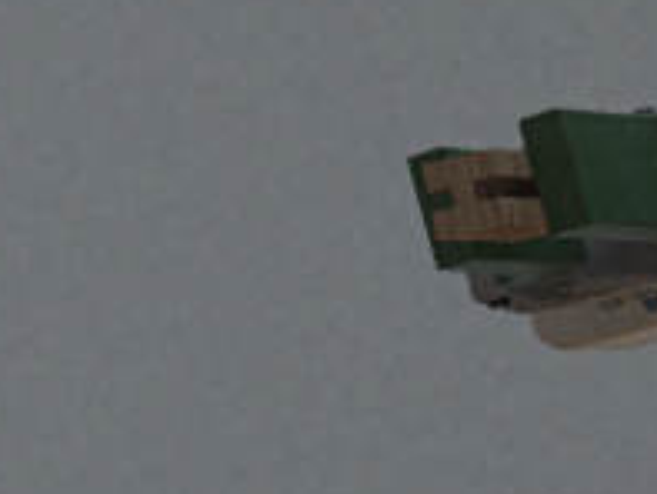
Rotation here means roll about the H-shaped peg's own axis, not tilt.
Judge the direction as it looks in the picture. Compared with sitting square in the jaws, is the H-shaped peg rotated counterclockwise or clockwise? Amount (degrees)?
Clockwise, 5°

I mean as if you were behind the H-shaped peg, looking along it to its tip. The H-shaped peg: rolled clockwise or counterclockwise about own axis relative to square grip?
Counterclockwise
